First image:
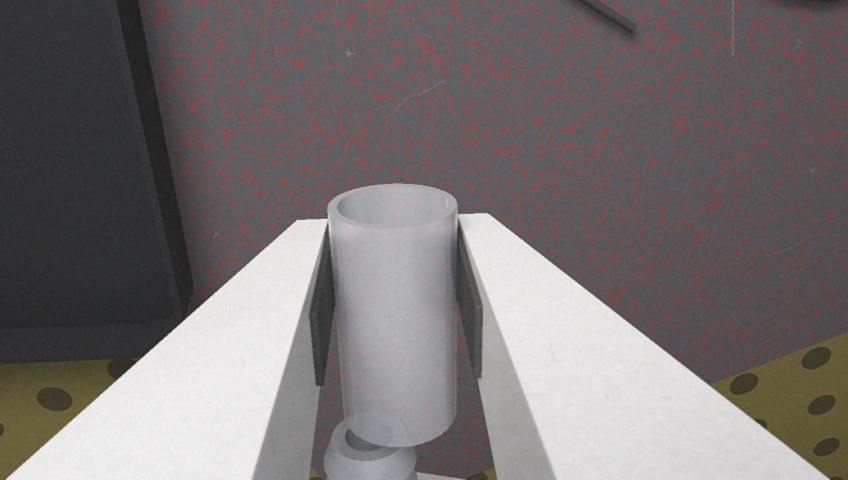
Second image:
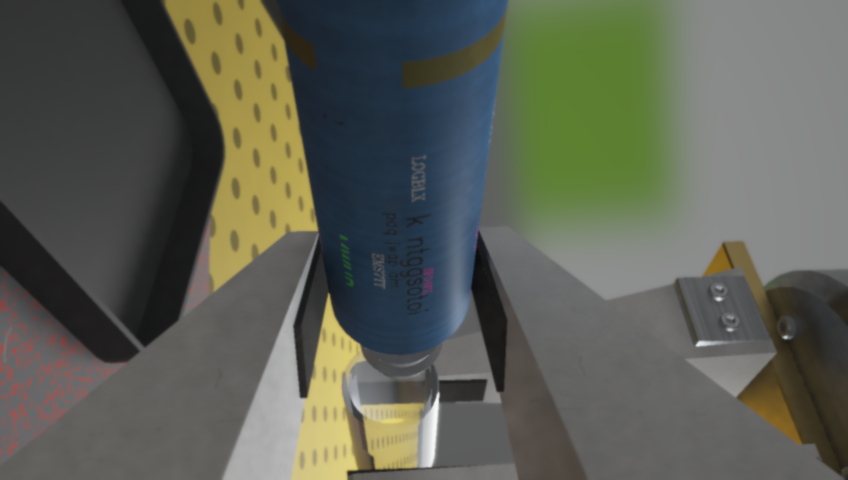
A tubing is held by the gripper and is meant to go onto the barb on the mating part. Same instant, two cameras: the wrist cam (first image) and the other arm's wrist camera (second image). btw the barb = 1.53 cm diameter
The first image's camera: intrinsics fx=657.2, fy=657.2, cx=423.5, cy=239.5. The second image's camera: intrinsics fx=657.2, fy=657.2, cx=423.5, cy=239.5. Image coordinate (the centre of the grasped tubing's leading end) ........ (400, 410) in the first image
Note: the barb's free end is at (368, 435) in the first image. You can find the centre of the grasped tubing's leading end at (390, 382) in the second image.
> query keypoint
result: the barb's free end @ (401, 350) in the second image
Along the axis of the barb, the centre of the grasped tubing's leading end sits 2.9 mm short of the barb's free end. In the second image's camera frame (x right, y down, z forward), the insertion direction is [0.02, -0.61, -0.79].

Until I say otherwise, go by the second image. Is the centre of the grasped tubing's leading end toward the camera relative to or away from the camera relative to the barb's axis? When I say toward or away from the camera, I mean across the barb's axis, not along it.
Toward

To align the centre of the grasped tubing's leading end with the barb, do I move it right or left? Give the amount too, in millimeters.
Right, 2.3 mm
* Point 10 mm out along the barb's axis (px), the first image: (365, 383)
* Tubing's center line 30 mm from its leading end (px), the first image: (393, 241)
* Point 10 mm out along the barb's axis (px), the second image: (402, 374)
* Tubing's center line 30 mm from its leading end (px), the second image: (393, 441)
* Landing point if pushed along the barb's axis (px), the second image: (390, 376)
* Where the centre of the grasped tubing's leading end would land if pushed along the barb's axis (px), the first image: (400, 424)
